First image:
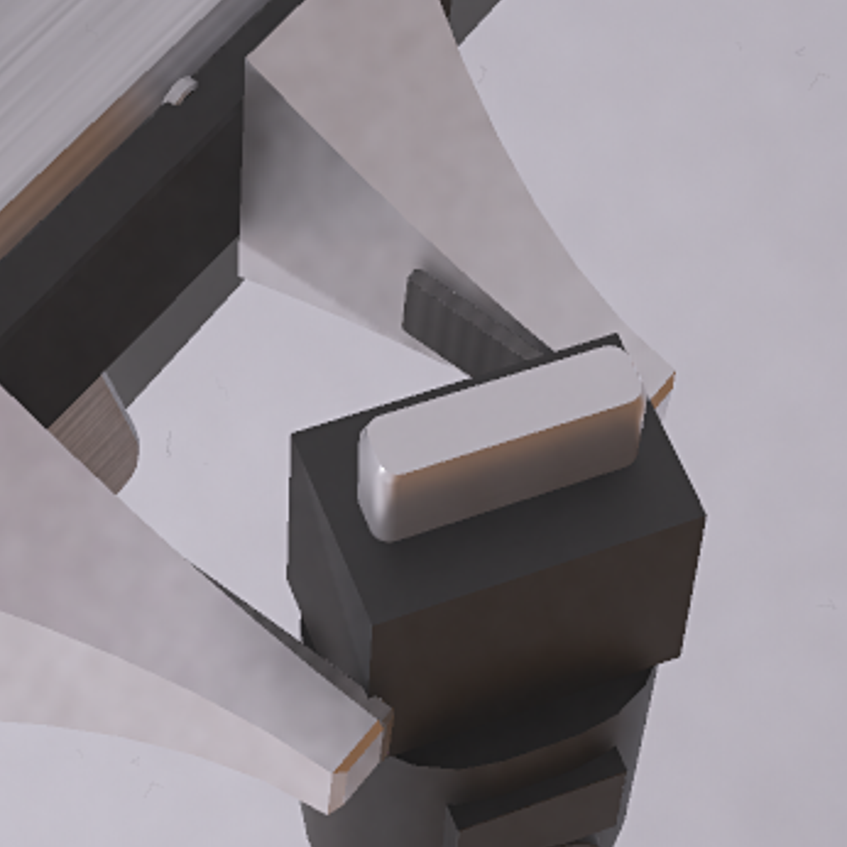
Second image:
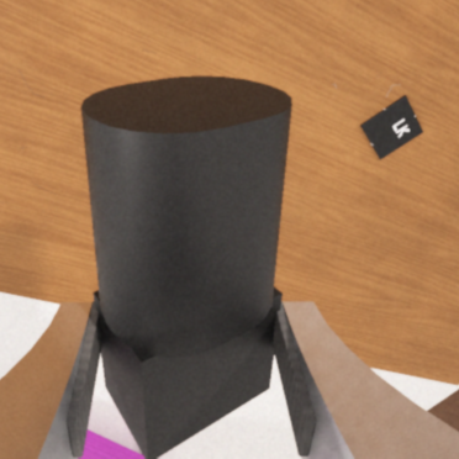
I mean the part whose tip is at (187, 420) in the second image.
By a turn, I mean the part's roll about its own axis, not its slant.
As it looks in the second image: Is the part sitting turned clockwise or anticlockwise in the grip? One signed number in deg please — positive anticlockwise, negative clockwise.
32
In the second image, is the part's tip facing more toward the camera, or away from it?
away
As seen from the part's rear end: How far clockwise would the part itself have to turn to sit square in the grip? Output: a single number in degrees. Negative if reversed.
32
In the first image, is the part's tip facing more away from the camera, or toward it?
toward
